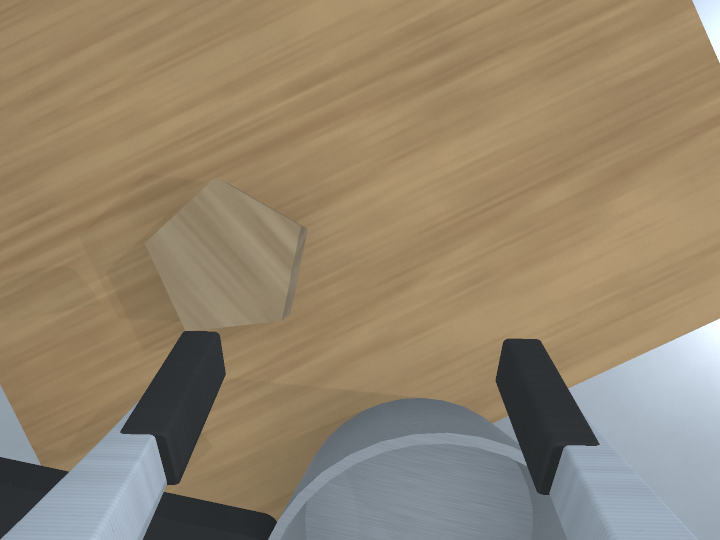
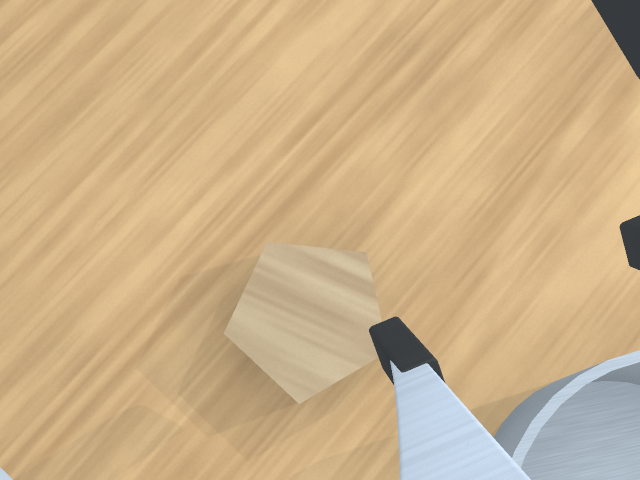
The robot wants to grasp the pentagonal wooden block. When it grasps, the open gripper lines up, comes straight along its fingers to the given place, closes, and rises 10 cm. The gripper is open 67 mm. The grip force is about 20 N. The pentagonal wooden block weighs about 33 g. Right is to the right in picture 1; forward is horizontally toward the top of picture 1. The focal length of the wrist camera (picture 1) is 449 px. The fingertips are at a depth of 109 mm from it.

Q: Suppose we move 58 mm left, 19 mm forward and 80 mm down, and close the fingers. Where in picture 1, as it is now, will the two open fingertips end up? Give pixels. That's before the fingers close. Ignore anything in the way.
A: [144, 265] and [302, 269]

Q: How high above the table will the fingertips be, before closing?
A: 9 mm

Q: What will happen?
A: It's held firmly, and lifts cleanly.

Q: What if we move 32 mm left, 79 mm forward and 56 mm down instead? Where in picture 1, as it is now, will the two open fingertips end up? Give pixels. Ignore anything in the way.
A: [181, 101] and [366, 105]

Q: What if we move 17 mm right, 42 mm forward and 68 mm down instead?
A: [319, 208] and [489, 212]

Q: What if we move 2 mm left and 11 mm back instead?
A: [214, 399] and [488, 406]

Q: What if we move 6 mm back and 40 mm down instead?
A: [260, 345] and [462, 350]

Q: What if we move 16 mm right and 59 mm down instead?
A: [314, 318] and [494, 323]

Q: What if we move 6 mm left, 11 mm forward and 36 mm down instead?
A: [239, 295] and [447, 300]

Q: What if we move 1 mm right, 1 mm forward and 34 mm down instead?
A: [259, 326] and [469, 331]

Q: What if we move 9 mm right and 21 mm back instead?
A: [261, 438] and [535, 445]
